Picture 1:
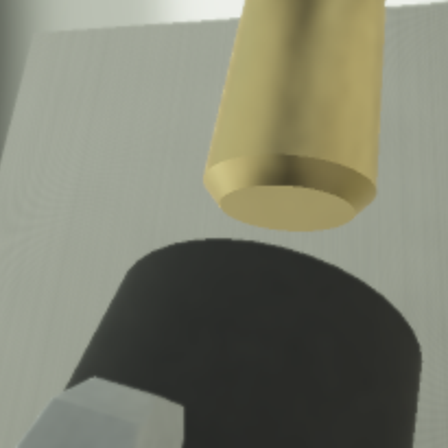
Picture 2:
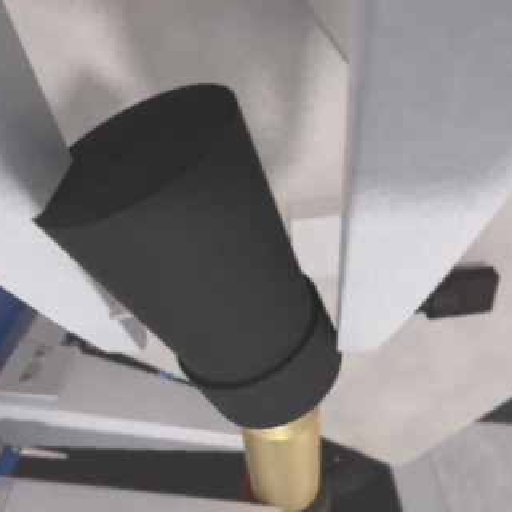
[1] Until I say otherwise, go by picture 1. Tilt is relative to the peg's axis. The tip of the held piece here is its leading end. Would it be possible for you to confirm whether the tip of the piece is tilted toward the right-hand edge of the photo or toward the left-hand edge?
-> It is tilted toward the right-hand edge.

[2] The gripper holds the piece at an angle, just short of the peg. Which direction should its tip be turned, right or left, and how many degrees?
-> Left, 10 degrees

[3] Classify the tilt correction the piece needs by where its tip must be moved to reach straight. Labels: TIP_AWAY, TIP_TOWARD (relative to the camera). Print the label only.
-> TIP_TOWARD

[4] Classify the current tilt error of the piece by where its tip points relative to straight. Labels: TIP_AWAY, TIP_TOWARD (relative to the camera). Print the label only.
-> TIP_AWAY

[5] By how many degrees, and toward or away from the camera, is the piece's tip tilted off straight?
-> 16 degrees, away from the camera.
